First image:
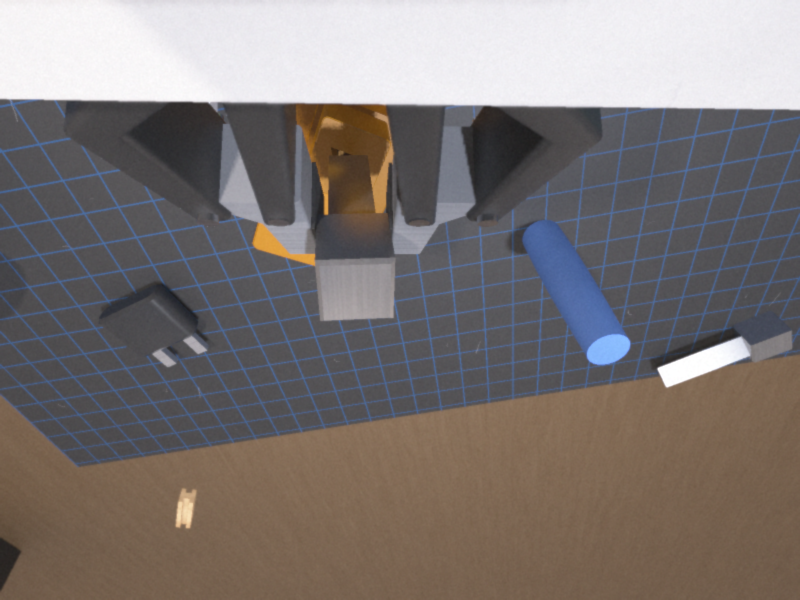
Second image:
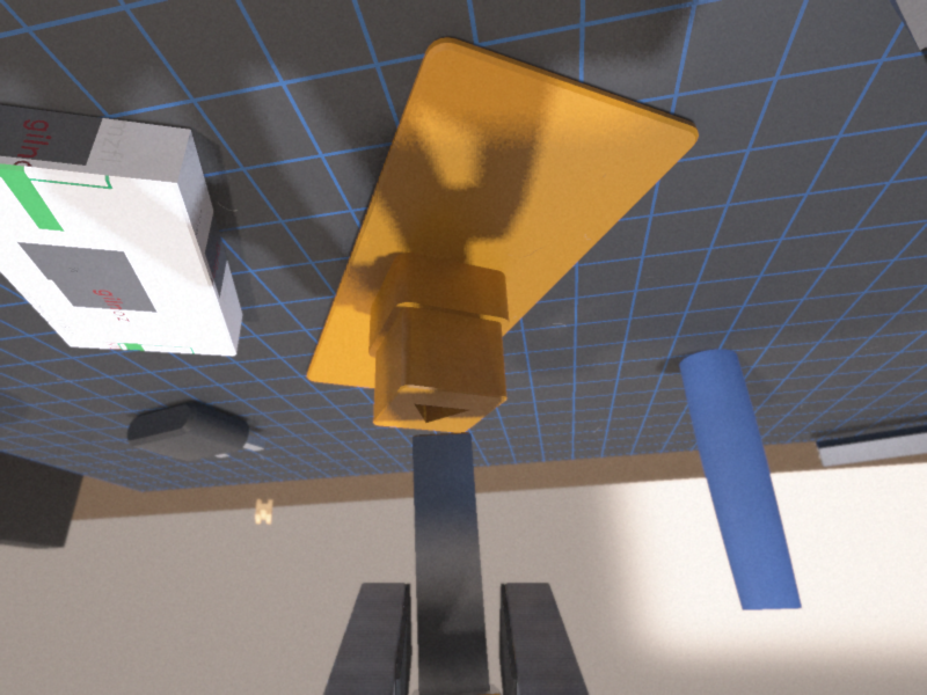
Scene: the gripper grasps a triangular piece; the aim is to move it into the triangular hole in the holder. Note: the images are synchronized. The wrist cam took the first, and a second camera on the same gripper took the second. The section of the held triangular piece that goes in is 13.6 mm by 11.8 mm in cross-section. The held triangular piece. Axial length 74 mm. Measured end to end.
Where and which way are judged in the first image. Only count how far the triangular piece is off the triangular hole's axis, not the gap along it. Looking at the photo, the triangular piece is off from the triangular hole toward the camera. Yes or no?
Yes
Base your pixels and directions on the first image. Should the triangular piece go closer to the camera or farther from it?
Farther
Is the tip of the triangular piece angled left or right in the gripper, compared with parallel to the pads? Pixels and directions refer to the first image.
left
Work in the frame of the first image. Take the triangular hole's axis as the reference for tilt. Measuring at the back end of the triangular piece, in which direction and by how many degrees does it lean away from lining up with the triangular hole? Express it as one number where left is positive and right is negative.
-2°
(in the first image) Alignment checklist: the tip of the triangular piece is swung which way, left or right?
left
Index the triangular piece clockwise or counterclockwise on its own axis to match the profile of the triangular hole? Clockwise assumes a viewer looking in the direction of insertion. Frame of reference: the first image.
clockwise
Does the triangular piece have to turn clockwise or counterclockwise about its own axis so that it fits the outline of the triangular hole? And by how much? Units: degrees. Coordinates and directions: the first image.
clockwise, 21°
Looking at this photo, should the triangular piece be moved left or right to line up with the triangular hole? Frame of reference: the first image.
It should be moved left.
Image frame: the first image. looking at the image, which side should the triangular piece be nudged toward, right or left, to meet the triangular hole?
left
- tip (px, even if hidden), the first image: [348, 165]
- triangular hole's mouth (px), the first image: [345, 164]
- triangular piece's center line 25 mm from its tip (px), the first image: [350, 197]
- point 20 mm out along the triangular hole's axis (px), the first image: [345, 188]
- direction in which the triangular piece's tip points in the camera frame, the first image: [-0.09, -0.63, 0.77]
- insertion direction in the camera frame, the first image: [-0.07, -0.63, 0.77]
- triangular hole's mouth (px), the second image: [437, 412]
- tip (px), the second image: [441, 437]
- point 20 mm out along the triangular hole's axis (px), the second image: [438, 494]
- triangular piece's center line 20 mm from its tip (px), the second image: [446, 525]
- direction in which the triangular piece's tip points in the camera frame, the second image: [-0.06, -0.90, 0.44]
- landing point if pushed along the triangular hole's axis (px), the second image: [441, 408]
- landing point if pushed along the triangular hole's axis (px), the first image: [348, 157]
